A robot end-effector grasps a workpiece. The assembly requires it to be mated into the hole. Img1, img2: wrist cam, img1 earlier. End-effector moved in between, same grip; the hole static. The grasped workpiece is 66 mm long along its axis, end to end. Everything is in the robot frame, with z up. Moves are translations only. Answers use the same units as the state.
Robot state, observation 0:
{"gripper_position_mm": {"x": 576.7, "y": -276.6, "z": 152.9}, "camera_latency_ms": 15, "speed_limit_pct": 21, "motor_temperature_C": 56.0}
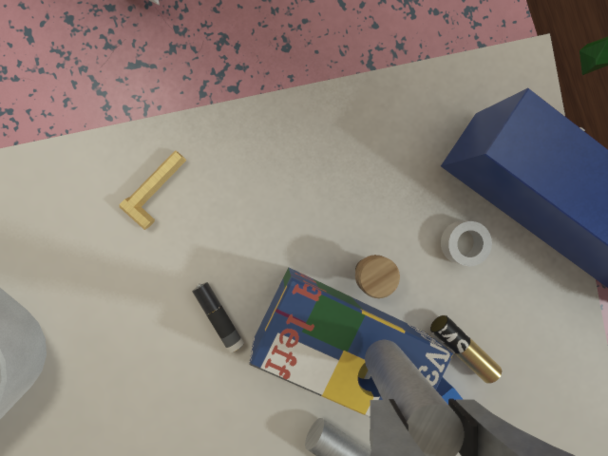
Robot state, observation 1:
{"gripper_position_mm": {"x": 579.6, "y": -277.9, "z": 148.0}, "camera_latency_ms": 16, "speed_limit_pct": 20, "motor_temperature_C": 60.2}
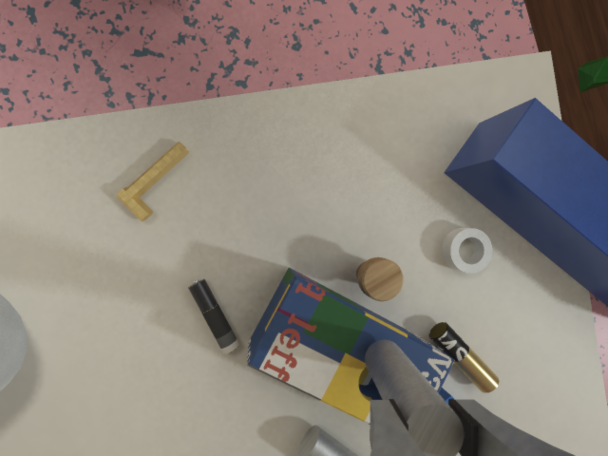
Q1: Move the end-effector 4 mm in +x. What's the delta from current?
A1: {"x": 4.0, "y": 0.0, "z": 0.0}
